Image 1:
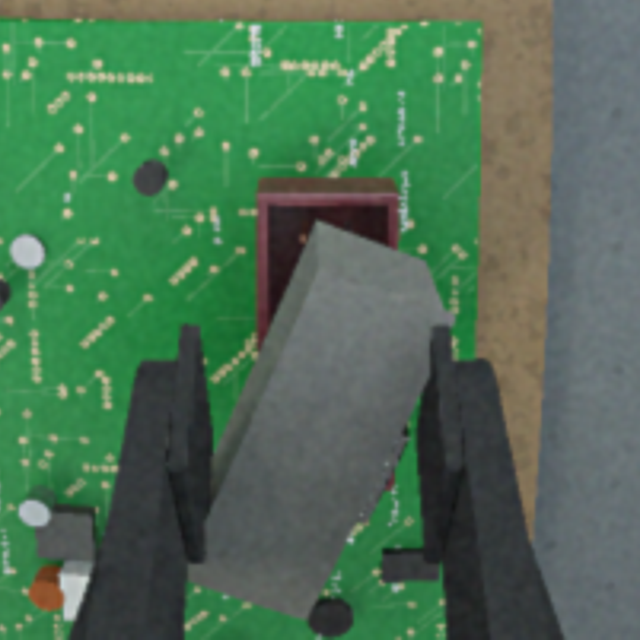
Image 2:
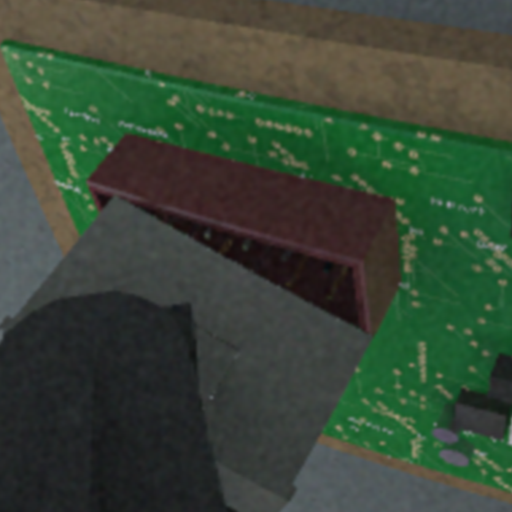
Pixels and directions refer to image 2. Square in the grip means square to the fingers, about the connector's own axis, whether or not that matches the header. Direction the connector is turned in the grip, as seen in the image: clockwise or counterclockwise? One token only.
clockwise
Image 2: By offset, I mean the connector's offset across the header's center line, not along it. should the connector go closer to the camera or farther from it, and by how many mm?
closer to the camera, 0.7 mm
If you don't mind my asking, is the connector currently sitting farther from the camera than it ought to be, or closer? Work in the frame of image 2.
farther
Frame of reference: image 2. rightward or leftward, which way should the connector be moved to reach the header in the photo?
leftward
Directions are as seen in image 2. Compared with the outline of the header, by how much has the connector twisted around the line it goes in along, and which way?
Clockwise, 22°.
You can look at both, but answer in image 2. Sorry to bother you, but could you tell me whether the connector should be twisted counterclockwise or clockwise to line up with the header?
Counterclockwise
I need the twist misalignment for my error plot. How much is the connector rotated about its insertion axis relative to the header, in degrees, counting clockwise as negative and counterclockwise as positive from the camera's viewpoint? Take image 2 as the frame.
-22°
